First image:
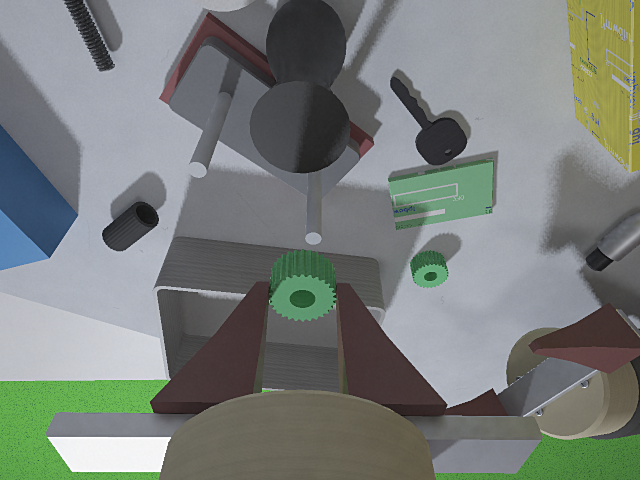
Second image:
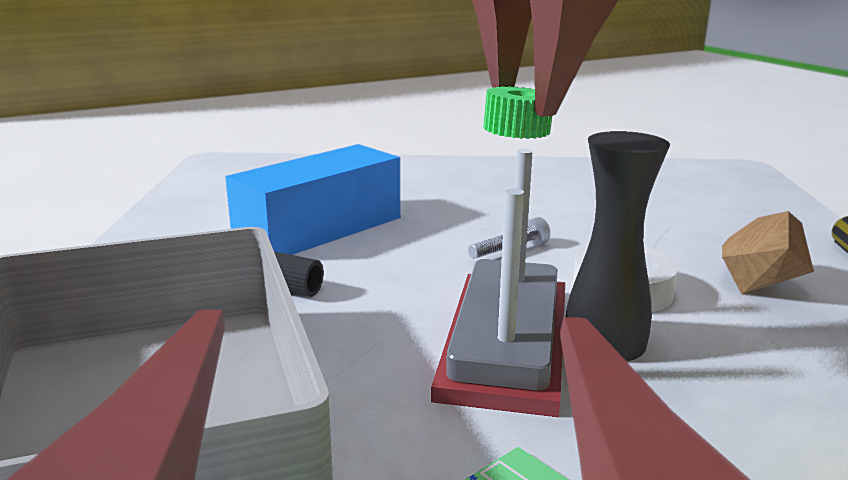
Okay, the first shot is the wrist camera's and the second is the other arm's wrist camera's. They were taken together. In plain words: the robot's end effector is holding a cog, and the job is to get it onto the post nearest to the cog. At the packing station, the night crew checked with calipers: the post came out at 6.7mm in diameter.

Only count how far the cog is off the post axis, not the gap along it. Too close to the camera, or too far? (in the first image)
Too close.
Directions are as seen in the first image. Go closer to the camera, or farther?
Farther.
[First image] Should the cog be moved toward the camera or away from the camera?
away from the camera
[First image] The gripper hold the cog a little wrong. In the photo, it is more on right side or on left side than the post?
Left side
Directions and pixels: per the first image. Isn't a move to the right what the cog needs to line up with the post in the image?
Yes
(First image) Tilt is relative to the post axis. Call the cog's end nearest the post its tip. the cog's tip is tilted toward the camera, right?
no
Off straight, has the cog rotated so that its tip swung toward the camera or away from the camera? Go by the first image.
Away from the camera
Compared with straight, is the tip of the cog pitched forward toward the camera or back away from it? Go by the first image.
The tip is pitched back away from the camera.
